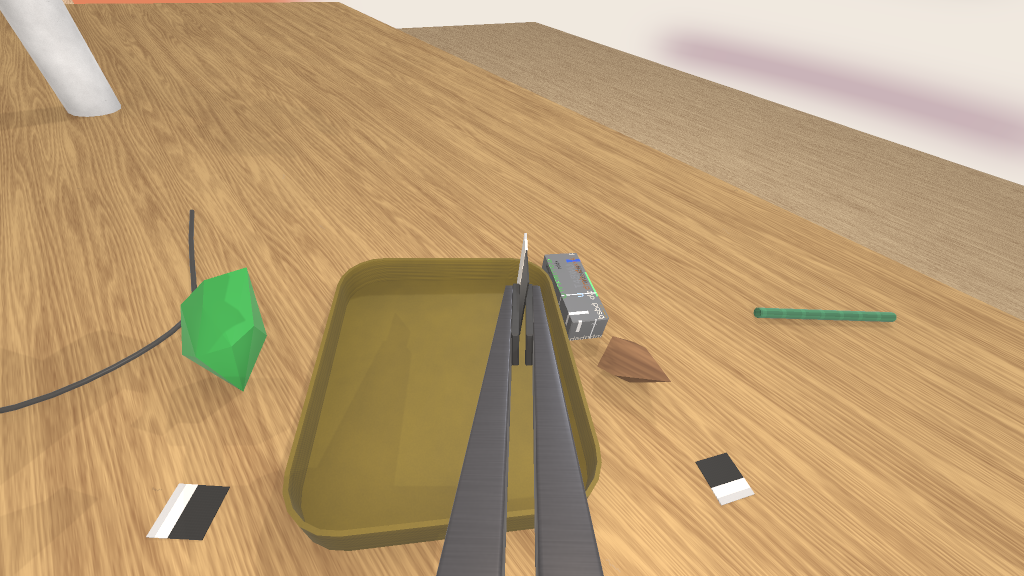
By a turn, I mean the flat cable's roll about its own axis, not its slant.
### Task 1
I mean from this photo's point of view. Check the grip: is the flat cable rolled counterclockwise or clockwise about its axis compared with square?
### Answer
Clockwise
